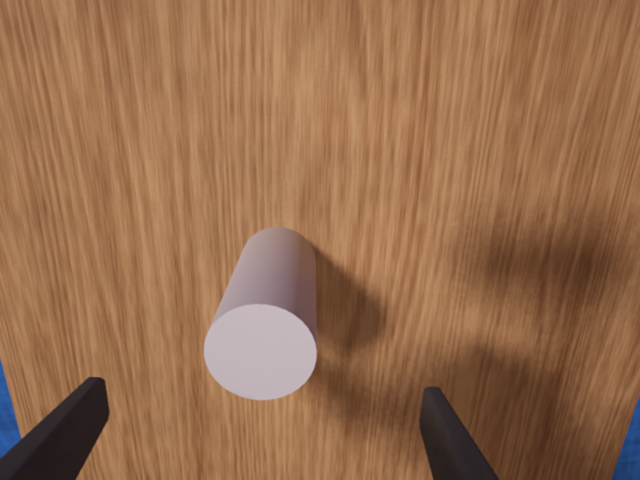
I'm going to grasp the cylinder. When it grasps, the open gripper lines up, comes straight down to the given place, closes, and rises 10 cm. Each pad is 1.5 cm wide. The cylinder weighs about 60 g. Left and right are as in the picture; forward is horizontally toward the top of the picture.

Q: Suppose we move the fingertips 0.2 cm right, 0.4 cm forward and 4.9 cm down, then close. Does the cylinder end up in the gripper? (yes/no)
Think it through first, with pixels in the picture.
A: Open fingertips: (169, 299) and (397, 306)
Their height above the table: 3.9 cm
Way in: clear.
The fingers overlap it by 3.4 cm from their tips.
Width at the pads: 3.4 cm
Once gripped, the pads press on it head-on.
Weight: about 60 g
Center of mass: (271, 298), 0.0 cm horizontally from the middle of where it's gripped
The pads can hold that.
Answer: yes
